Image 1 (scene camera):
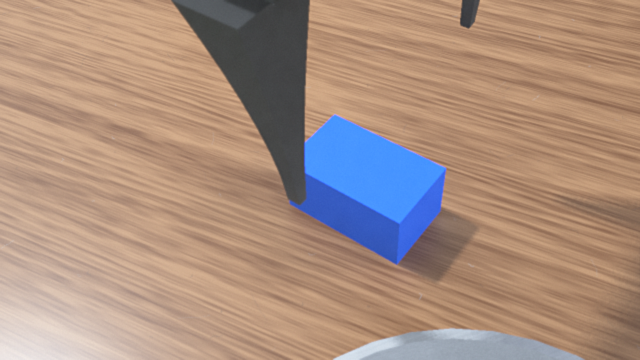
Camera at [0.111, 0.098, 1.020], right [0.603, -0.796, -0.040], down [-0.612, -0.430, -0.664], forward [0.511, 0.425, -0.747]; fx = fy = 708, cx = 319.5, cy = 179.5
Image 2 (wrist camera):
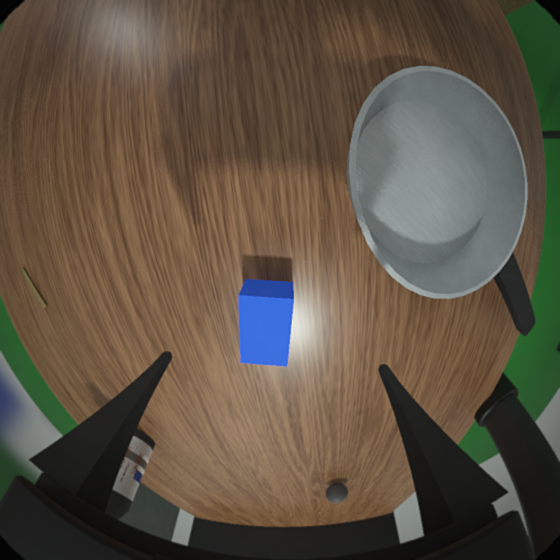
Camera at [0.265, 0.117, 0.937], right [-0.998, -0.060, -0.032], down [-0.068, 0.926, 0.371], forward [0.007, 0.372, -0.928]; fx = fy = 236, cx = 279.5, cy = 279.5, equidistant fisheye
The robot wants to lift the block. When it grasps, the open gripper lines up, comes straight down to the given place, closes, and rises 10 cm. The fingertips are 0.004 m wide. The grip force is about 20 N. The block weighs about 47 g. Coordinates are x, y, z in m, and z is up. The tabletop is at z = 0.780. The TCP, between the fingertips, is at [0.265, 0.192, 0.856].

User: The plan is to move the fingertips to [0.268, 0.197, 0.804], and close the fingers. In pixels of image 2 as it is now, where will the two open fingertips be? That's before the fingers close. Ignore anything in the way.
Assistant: [200, 312] and [350, 321]

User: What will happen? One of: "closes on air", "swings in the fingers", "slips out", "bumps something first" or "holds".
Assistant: holds

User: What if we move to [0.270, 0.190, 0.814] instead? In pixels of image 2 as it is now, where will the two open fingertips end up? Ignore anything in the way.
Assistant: [191, 309] and [352, 319]

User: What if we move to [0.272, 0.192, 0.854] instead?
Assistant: [161, 350] and [365, 364]

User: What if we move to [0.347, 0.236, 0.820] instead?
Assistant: [114, 351] and [230, 371]

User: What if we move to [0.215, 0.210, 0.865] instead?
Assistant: [270, 405] and [448, 393]
